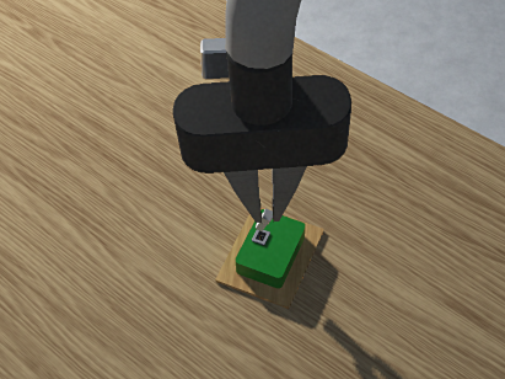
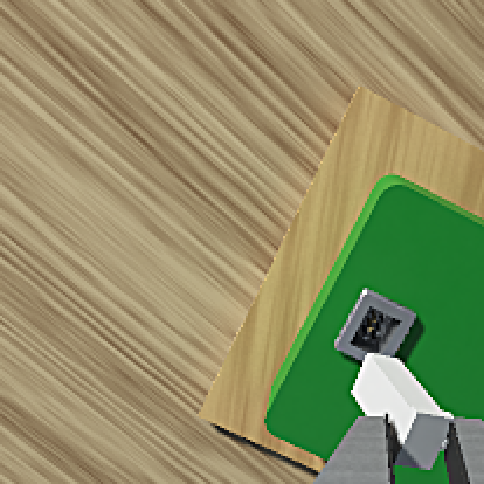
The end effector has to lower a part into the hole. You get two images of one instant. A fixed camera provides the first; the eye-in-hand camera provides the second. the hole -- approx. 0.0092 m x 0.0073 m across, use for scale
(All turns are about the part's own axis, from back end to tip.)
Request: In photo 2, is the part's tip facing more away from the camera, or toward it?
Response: away
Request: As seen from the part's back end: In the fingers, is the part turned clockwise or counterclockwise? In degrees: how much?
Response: clockwise, 21°
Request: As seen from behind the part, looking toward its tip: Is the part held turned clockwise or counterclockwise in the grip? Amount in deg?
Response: clockwise, 21°
